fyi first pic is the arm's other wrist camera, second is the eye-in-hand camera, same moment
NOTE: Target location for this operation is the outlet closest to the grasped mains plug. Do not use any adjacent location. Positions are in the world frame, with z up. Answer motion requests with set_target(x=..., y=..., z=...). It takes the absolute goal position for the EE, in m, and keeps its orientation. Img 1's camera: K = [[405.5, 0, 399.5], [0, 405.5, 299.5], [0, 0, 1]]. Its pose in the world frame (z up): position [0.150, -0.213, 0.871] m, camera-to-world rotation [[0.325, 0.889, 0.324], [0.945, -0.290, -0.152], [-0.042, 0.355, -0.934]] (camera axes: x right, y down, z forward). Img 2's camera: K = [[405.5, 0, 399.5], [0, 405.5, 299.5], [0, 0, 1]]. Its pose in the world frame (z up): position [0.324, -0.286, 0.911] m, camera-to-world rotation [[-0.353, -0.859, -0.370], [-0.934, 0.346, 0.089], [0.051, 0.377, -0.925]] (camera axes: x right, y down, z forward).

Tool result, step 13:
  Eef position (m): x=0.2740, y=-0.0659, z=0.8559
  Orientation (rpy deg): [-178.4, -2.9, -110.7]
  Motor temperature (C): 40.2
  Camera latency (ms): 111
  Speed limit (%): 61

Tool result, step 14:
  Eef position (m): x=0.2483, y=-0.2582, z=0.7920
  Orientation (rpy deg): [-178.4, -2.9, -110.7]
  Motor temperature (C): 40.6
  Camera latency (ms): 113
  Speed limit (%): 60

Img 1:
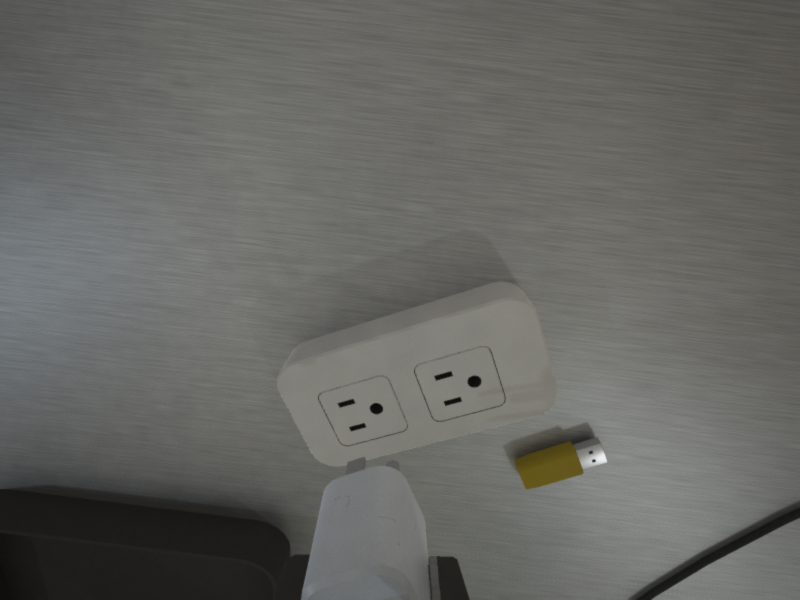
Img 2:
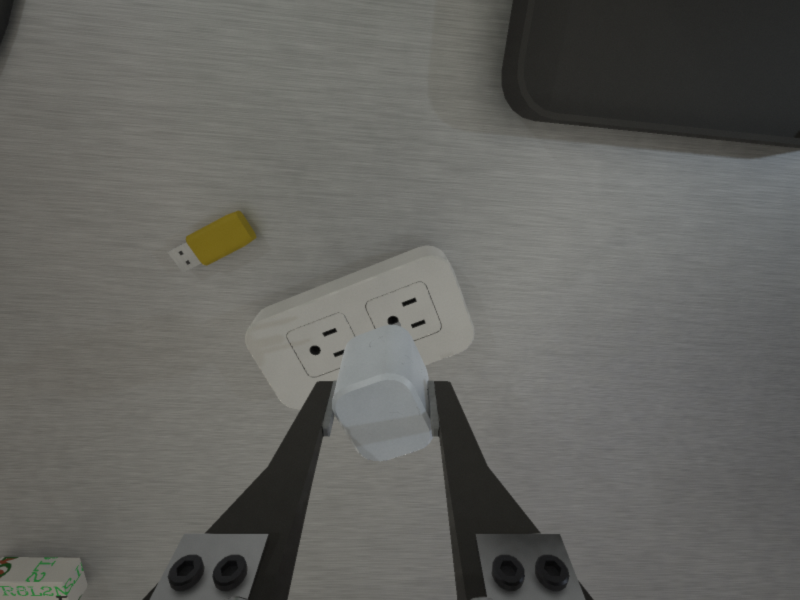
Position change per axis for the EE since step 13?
x=-0.0257, y=-0.1923, z=-0.0639
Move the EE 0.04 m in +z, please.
set_target(x=0.2483, y=-0.2582, z=0.8320)
